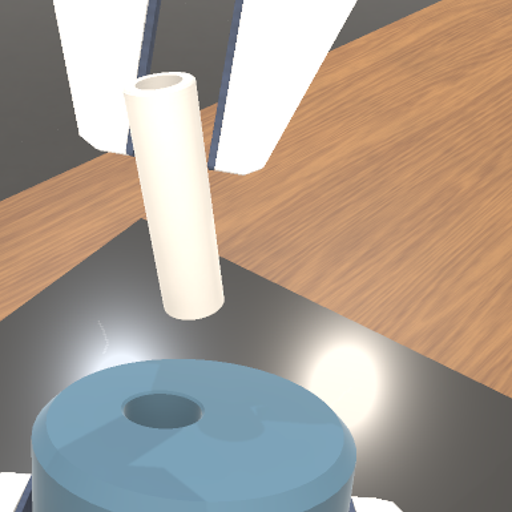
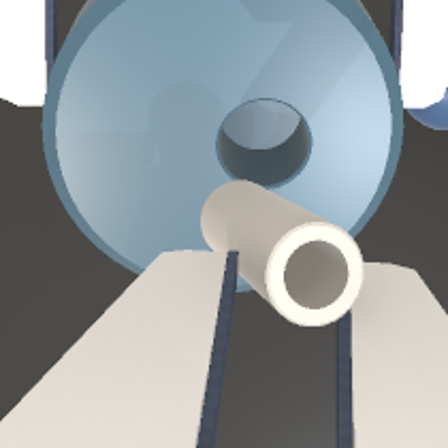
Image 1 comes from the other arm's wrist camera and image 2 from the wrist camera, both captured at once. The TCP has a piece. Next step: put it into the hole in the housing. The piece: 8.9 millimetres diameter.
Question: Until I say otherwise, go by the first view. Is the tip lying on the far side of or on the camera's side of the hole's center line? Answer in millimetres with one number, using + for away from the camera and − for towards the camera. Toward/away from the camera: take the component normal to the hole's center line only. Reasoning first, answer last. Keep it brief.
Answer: The first view: tip at [193, 302], hole at [163, 408]
The second view: tip at [238, 219], hole at [264, 144]
Let g be the gap along the axis, d the offset away from the first view's camera, and s the offset to the right in the first view
s ≈ 3.7 mm
In the first view it looks 15.5 mm out along the axis: 0.89 g + 0.45 d - 0.01 s = 15.5
In the second view it looks 8.0 mm out along the axis: 0.36 g + 0.93 d - 0.11 s = 8.0
Solving: g = 16.0 mm, d = 2.8 mm
Answer: 2.8
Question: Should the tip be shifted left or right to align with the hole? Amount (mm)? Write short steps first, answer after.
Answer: Tip at [193, 302], hole at [163, 408]
Gap along the axis ≈ 16.0 mm
Pushed straight in, it lands at [187, 401]
Its miss has a component of 24.2 px right
Scale that way ≈ 6.61 px/mm
Offset = 24.2 / 6.61 = 3.7 mm
Answer: 3.7 mm left
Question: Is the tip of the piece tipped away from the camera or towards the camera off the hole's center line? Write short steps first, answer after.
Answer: If it were straight, the piece would be seen about 72° from end-on
It's seen about 57° from end-on
Its rear end leans 72 - 57 = 15° towards the camera, so its tip points away from the camera
Answer: Away
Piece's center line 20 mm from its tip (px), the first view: [173, 174]
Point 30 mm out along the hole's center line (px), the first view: [173, 208]
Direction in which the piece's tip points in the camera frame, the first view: [0.13, 0.83, 0.55]
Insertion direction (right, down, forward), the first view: [-0.06, 0.95, 0.30]
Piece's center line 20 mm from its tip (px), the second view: [282, 250]
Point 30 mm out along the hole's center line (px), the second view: [277, 251]
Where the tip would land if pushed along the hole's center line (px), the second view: [236, 165]
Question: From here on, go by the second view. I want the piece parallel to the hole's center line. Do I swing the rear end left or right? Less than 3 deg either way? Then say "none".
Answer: Left
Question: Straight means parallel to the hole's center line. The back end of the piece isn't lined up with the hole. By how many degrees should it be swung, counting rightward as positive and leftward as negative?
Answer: -12°
